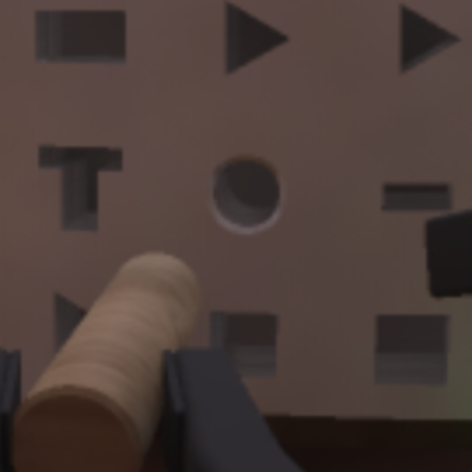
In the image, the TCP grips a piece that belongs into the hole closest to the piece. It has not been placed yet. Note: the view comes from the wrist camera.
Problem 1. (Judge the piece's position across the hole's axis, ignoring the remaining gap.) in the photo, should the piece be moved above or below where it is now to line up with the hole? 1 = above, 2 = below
1

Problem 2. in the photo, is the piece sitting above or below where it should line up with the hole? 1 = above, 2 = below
2

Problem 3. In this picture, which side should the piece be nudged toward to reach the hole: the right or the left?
It should be nudged toward the right.

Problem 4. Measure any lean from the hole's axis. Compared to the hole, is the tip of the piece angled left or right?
Left.

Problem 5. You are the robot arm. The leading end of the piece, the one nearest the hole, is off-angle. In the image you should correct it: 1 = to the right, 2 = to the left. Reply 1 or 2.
1
